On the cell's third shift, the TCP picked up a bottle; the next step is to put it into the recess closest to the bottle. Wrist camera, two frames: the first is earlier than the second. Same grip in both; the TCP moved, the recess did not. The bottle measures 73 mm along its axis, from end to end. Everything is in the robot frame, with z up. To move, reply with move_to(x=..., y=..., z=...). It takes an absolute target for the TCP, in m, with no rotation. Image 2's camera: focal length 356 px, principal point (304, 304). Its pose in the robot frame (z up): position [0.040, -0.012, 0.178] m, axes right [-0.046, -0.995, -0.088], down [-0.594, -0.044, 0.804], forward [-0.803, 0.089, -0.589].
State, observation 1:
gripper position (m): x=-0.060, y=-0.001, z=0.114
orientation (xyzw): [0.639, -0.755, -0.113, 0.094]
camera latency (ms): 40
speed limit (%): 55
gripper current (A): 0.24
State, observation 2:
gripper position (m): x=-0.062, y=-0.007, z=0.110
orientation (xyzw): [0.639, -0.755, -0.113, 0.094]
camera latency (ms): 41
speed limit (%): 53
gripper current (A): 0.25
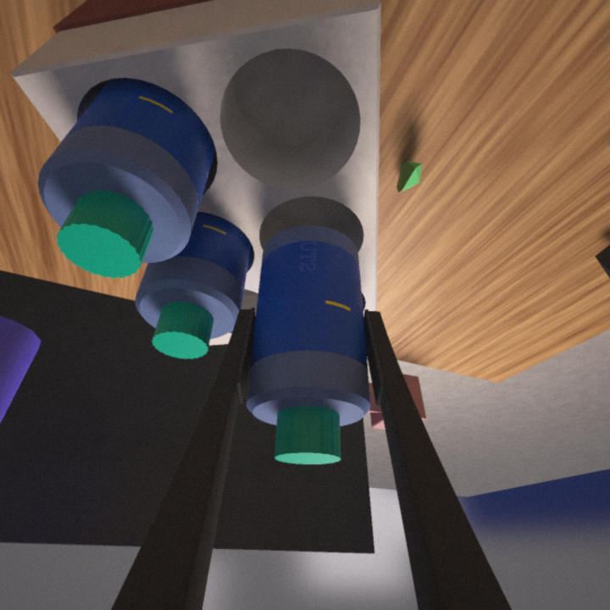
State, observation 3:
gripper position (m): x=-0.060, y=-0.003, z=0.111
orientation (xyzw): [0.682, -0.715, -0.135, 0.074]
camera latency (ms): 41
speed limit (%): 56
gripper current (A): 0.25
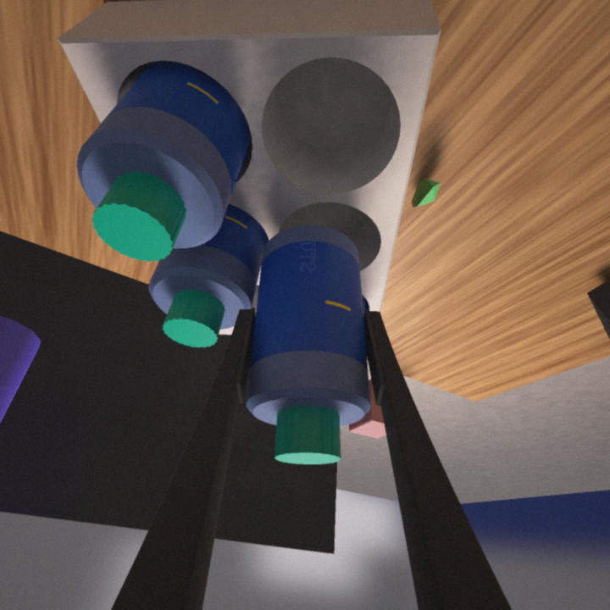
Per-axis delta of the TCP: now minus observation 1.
x=0.000, y=-0.002, z=-0.003
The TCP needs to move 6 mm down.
move_to(x=-0.060, y=-0.003, z=0.105)
